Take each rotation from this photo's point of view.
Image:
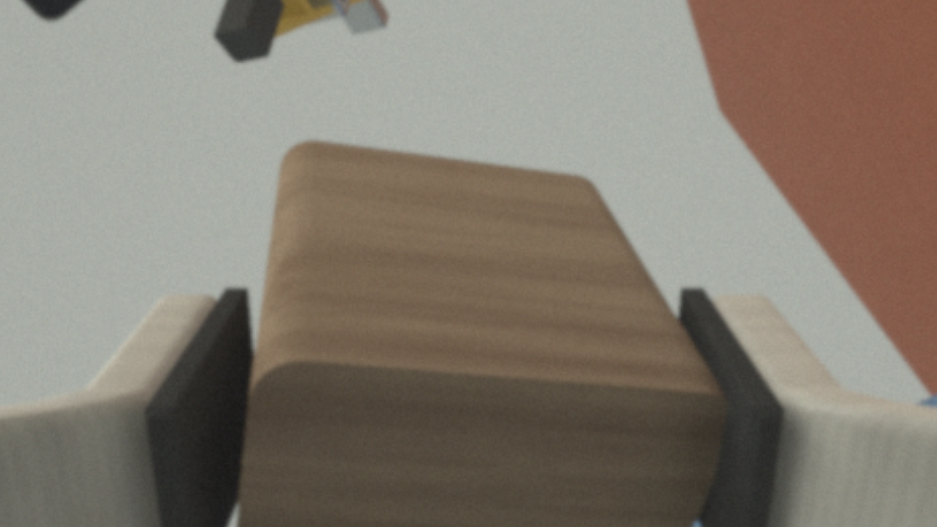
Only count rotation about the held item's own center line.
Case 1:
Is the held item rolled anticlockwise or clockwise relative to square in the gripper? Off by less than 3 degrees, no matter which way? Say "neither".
Clockwise
